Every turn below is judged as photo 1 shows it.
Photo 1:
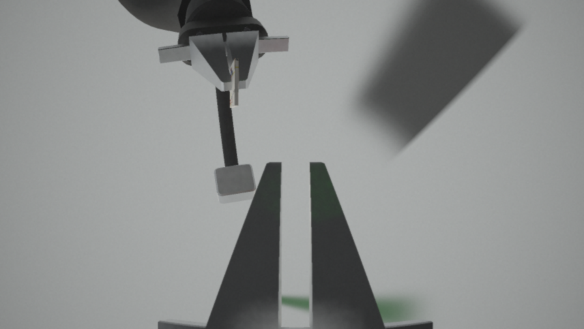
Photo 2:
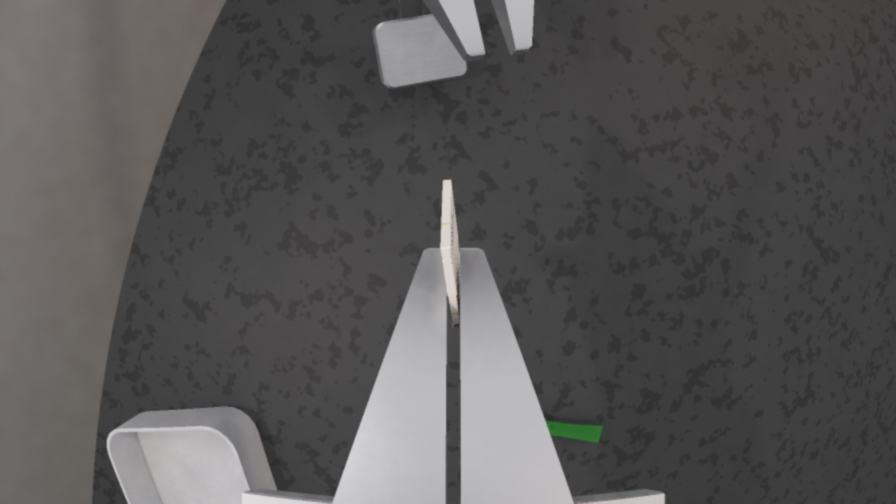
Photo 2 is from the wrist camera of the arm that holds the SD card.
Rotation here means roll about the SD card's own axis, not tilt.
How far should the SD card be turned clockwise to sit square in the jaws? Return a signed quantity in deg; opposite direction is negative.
-6.1

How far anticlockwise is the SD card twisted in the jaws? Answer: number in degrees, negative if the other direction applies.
-6.1
